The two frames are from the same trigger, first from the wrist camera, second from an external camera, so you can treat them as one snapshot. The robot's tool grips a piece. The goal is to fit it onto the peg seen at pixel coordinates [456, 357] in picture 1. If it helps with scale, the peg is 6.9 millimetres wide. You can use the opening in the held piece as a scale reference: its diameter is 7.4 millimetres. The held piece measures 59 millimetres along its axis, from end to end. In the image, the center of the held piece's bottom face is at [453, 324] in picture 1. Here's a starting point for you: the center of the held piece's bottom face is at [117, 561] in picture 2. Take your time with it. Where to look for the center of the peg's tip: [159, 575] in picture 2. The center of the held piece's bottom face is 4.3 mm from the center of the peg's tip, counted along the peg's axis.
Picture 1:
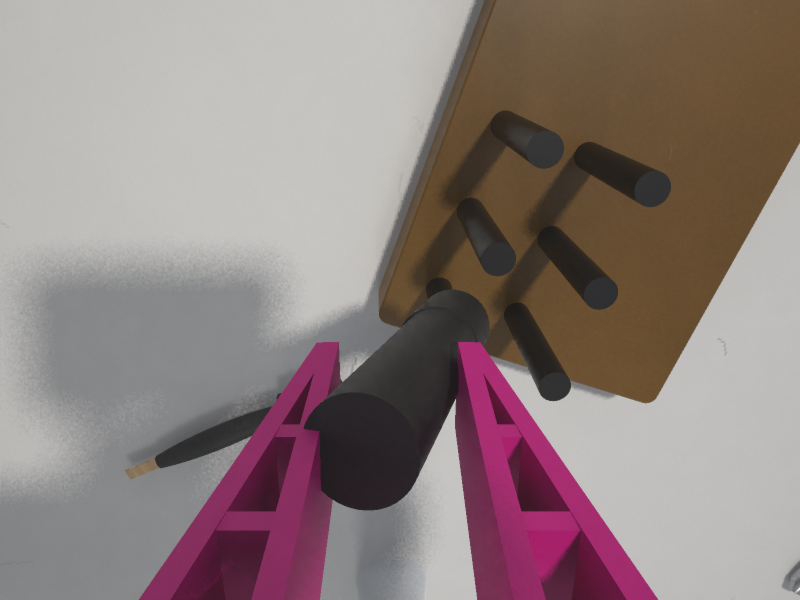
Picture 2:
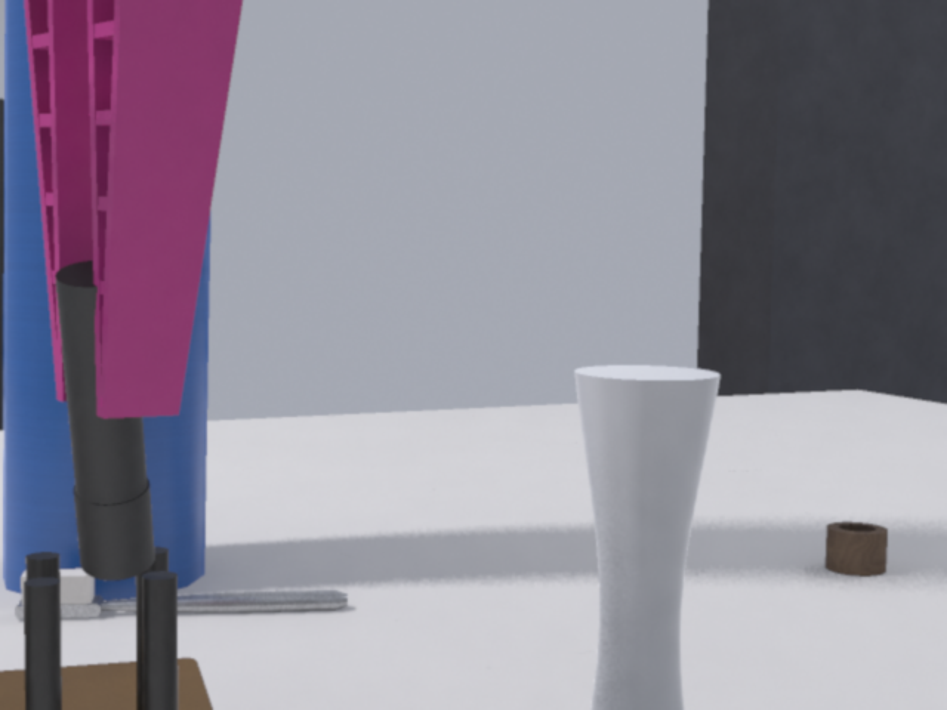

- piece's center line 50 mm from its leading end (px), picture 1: [383, 419]
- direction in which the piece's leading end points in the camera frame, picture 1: [0.25, -0.17, 0.95]
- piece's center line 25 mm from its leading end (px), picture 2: [108, 446]
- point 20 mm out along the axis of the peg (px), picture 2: [159, 475]
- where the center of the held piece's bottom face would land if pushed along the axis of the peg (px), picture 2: [118, 583]
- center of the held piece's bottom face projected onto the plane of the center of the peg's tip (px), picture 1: [451, 315]

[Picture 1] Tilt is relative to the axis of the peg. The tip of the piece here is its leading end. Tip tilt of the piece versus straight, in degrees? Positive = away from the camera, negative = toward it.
+15°

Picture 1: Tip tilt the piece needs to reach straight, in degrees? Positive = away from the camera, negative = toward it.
-15°

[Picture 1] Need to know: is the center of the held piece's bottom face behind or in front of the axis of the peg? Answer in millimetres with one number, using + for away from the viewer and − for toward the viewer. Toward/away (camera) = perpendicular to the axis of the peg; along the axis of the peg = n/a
-9.2

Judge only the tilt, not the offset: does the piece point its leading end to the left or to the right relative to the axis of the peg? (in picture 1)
right

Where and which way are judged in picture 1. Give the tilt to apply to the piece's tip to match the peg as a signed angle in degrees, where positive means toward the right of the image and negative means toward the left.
-13°
